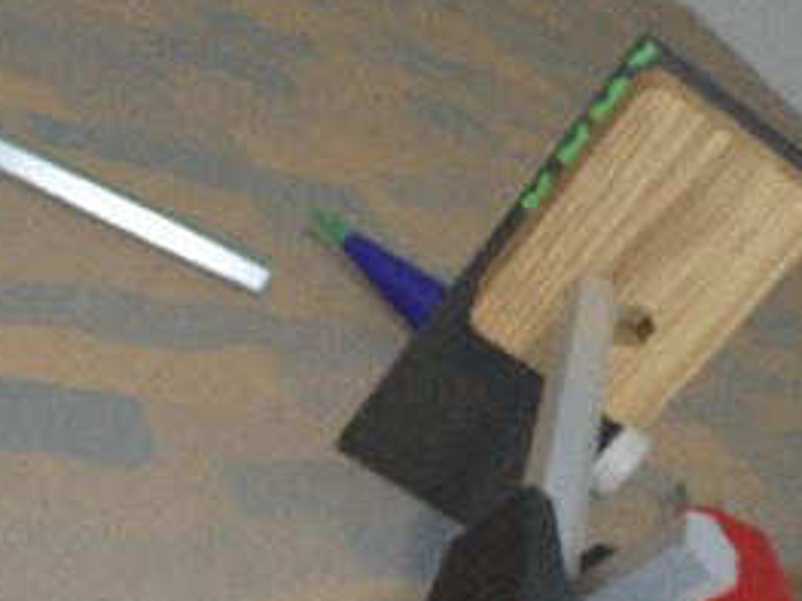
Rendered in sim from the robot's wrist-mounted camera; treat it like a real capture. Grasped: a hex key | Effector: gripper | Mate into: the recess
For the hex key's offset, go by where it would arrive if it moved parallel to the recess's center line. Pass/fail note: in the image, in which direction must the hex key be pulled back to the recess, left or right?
Right
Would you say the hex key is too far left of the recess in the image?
Yes
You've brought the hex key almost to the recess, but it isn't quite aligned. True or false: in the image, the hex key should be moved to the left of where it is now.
False
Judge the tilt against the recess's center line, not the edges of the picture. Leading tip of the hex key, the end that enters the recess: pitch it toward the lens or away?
Away
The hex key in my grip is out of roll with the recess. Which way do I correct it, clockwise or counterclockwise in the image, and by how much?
Counterclockwise, by 11°.
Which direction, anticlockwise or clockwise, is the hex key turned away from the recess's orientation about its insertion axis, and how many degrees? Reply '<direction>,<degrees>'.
clockwise,11
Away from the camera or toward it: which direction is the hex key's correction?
Away from the camera.
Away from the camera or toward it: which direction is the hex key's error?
Toward the camera.
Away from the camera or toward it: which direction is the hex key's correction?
Away from the camera.
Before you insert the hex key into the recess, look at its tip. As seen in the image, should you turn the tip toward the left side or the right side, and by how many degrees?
The left side, 5 degrees
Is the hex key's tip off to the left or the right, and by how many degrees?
The right, 5°
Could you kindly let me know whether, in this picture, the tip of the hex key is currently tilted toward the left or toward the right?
The tip is tilted toward the right.
